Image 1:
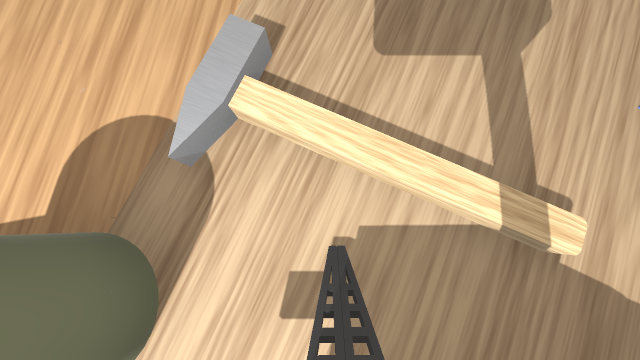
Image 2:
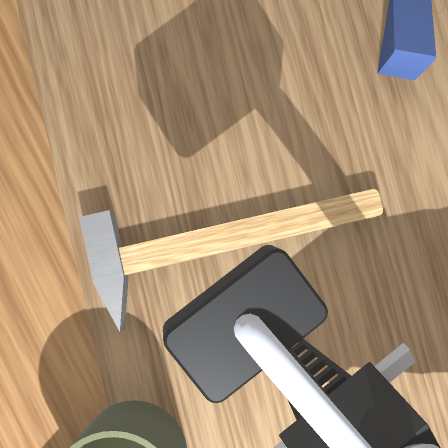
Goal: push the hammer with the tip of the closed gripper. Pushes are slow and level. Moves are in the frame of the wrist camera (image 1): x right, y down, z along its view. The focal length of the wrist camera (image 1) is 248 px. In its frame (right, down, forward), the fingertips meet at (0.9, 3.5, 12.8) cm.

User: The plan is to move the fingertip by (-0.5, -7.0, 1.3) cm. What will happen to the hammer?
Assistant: It slides, and turns counterclockwise by about 20° (seen from above).
